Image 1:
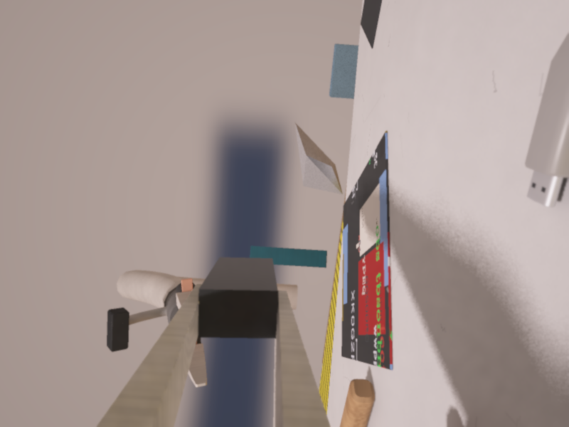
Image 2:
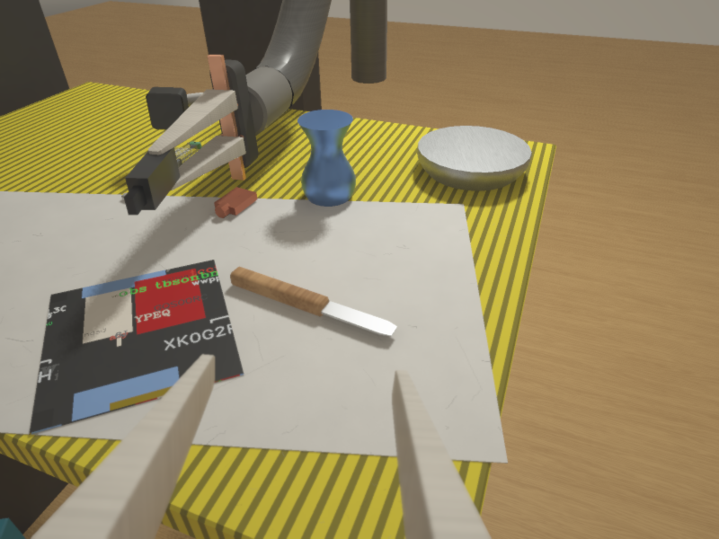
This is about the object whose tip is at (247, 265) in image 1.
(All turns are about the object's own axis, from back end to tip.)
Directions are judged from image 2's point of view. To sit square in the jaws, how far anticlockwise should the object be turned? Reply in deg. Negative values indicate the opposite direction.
3.5
